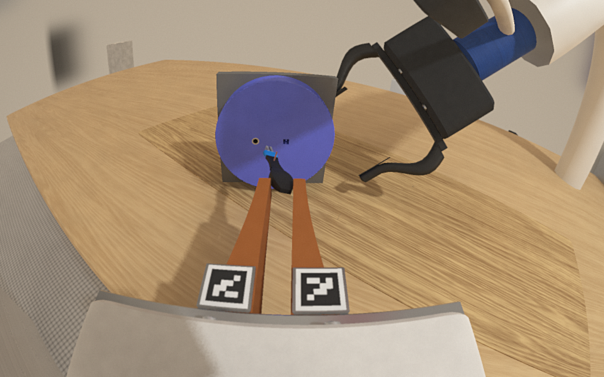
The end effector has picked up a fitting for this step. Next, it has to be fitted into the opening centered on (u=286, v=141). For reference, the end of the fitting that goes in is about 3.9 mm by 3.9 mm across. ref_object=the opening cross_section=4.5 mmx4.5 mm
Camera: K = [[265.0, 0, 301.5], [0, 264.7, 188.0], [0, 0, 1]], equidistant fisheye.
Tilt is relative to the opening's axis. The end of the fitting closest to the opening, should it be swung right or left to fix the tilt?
It should be swung right.
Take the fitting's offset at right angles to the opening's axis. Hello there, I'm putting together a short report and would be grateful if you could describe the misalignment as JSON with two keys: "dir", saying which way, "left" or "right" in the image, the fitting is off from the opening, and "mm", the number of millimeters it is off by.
{"dir": "left", "mm": 13.4}
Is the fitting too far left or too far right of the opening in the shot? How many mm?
Left, 13.4 mm
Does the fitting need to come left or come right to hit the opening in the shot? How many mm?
Right, 13.4 mm
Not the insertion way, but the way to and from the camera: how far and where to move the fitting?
8.6 mm farther from the camera
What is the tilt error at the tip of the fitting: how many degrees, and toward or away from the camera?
7° away from the camera
